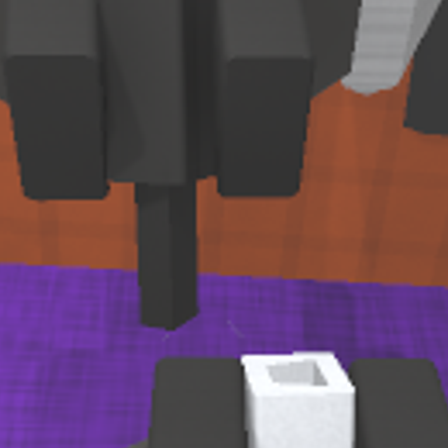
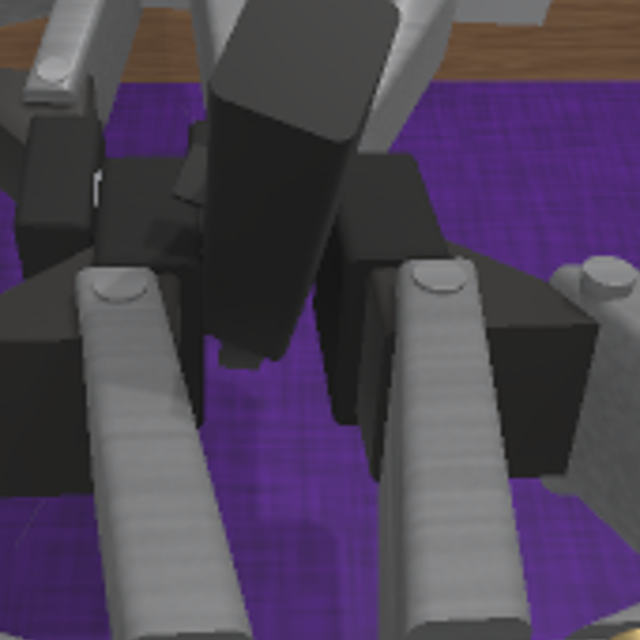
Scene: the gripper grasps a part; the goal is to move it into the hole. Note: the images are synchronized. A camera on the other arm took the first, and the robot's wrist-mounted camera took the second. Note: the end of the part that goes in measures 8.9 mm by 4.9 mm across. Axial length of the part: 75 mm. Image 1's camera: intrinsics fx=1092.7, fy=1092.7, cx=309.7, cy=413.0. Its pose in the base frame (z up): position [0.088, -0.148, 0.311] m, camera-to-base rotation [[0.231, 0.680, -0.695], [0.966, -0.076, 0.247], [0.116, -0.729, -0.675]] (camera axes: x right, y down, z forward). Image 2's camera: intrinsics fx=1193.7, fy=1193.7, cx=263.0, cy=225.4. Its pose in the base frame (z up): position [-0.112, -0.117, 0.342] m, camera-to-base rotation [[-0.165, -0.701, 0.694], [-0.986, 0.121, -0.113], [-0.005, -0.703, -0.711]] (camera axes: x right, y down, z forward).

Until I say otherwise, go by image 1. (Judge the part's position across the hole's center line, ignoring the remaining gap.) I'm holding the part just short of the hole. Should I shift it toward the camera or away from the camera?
I should shift it toward the camera.
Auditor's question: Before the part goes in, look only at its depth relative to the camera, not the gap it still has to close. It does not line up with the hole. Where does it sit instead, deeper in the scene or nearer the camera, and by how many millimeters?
Deeper in the scene, 16 mm
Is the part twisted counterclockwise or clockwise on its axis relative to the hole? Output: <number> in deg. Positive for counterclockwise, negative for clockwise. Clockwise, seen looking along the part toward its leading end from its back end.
-24
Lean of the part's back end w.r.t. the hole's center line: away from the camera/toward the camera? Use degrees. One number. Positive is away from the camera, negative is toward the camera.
0
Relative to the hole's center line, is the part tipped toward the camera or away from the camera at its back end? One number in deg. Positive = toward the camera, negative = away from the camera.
0
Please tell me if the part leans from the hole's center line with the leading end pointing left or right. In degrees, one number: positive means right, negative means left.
0
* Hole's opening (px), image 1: (295, 373)
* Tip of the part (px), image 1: (168, 321)
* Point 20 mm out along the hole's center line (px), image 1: (296, 192)
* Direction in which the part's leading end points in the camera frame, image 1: [-0.01, 0.94, 0.33]
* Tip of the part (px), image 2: (248, 343)
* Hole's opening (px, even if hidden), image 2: (138, 221)
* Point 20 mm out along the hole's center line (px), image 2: (132, 159)
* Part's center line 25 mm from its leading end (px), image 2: (261, 281)
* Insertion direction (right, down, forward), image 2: [-0.06, 0.35, 0.93]
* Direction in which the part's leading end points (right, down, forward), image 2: [-0.06, 0.35, 0.93]
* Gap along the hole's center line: 2 mm
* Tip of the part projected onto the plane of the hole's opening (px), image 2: (247, 347)
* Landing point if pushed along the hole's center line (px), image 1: (168, 336)
